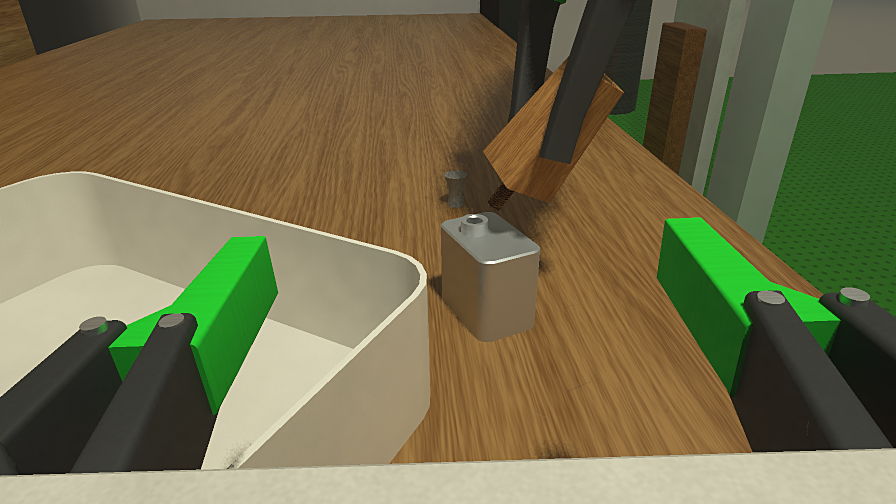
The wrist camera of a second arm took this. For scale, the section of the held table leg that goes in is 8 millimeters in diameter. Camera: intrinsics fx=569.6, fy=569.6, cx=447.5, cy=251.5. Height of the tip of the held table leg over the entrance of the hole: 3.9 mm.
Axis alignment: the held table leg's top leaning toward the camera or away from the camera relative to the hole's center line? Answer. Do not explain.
Toward
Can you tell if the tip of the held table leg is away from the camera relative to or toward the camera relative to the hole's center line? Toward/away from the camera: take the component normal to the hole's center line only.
Away
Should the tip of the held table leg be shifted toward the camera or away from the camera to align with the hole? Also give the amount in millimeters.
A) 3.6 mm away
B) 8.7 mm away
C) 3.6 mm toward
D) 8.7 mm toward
D
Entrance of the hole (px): (474, 219)
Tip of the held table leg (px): (493, 206)
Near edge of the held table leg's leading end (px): (493, 209)
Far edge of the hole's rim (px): (474, 216)
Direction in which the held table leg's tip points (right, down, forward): [-0.54, 0.69, 0.48]
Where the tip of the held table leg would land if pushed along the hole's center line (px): (493, 212)
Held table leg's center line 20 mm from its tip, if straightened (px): (494, 169)
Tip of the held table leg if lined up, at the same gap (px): (474, 212)
